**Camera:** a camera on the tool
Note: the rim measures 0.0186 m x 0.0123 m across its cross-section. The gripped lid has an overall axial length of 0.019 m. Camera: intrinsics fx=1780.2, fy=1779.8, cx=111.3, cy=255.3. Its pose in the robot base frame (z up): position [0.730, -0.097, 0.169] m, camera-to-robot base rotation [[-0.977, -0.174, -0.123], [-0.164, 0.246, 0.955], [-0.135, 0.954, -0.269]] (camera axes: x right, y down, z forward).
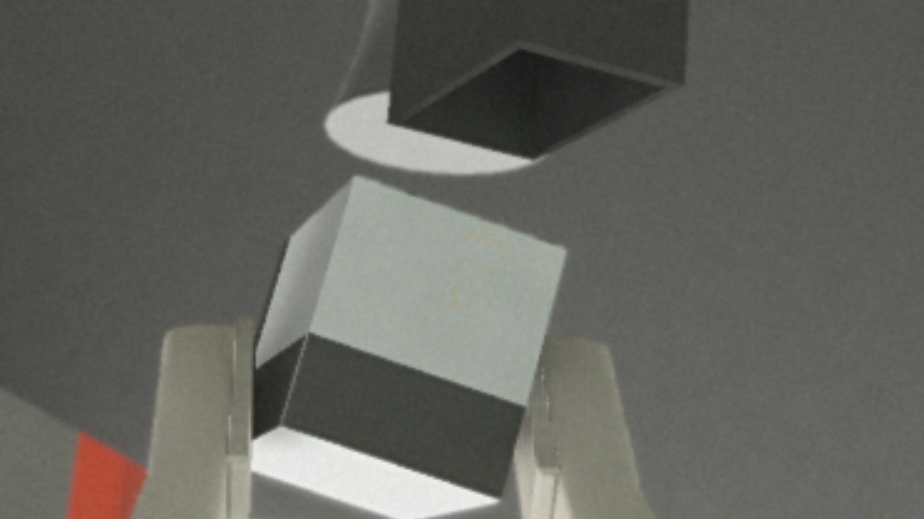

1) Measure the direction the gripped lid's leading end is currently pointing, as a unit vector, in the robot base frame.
[-0.17, -0.05, -0.99]
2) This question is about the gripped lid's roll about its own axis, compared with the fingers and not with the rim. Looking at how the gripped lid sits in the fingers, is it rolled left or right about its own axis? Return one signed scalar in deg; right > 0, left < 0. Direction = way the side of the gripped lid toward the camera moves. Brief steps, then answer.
Across its leading end, its midline runs from (317, 209) to (512, 277)
Square in the fingers, that would run from (314, 215) to (518, 271)
So it's rolled about 13° right
=> 13
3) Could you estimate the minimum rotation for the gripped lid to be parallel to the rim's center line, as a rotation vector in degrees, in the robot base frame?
[3, -10, 0]
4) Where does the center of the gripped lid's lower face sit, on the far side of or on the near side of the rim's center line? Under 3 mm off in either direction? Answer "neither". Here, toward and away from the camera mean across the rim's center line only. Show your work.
Leading end at (415, 243), rim at (527, 105)
Gap along the axis ≈ 5.3 mm
Pushed straight on, it lands at (421, 178)
Its miss has a component of 80.1 px to the far side
Scale that way ≈ 4.72 px/mm
Offset = 80.1 / 4.72 = 17.0 mm
=> Far side
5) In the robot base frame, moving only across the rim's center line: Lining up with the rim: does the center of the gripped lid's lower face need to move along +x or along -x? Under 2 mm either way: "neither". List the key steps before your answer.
Move right ≈ 7.1 mm, along [-0.95, -0.32, 0.00]
Move to the far side ≈ -17.0 mm, along [-0.32, 0.95, 0.00]
x: 7.1 × -0.95 + -17.0 × -0.32 = -1.3 mm
=> neither
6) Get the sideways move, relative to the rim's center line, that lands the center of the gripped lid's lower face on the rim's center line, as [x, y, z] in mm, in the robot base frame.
[-1.3, -18.4, 0.0]
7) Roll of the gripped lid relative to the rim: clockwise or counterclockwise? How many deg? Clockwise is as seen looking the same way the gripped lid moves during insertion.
Counterclockwise, 10°
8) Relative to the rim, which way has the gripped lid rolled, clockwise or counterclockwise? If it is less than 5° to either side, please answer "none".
Counterclockwise
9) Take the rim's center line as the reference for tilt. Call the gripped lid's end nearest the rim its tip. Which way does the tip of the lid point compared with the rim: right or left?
Right
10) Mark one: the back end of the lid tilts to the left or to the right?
left
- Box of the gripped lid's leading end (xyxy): [284, 172, 568, 303]
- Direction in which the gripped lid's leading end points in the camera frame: [0.30, -0.92, 0.24]
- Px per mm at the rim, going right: 14.8
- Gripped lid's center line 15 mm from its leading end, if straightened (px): (397, 431)
